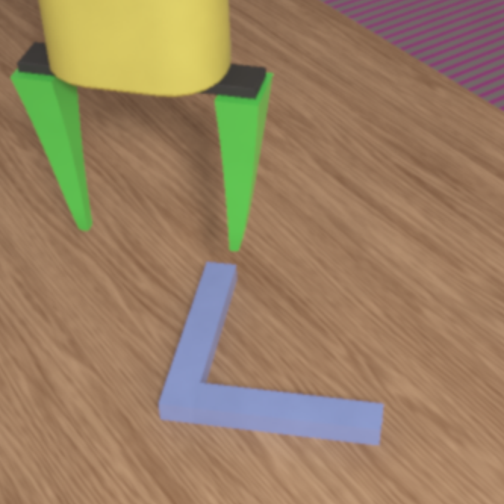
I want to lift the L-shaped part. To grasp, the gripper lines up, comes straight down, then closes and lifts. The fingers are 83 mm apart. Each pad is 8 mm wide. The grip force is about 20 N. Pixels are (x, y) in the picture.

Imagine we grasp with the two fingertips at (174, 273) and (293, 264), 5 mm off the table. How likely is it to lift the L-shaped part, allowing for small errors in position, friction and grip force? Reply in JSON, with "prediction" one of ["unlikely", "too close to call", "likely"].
{"prediction": "unlikely"}
